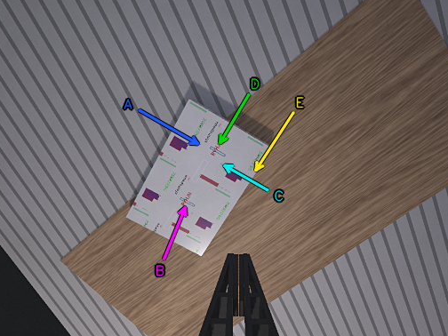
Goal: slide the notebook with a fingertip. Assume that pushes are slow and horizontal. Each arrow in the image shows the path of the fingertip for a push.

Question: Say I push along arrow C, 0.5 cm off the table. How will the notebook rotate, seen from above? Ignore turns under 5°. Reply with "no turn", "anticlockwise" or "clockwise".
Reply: anticlockwise
